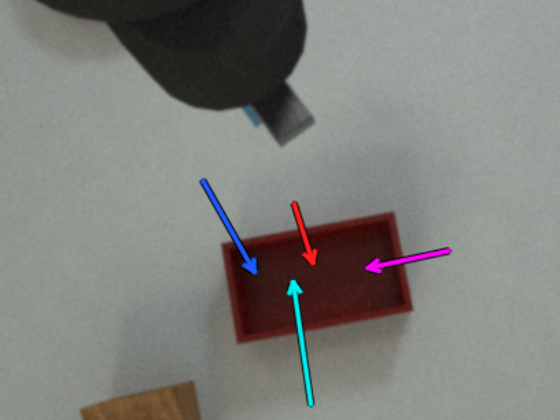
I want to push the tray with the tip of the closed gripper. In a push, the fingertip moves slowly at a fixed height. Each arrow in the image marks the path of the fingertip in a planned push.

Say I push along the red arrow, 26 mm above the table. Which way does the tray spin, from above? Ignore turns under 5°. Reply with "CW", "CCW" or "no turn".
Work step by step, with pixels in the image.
The push goes from [294, 203] to [312, 263].
In the image, it goes mostly down.
The center of mass is at [319, 279].
The push's line passes through the center of mass.
Pushing down, through the center of mass, slides it with almost no turn.
Answer: no turn
